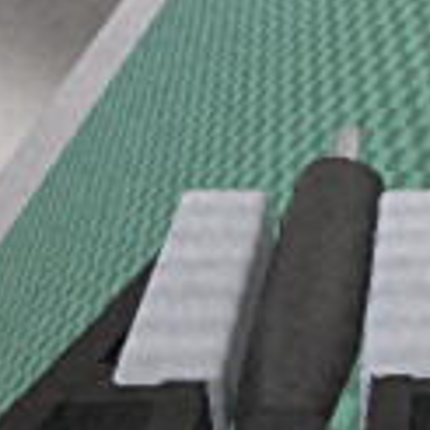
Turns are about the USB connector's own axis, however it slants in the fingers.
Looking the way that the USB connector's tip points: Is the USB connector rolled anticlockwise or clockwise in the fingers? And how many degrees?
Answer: clockwise, 18 degrees
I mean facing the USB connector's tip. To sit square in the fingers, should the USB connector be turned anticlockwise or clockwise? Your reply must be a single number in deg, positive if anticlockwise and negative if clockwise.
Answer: -18
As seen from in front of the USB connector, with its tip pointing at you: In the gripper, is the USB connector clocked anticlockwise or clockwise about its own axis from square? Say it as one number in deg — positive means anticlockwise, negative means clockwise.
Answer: +18
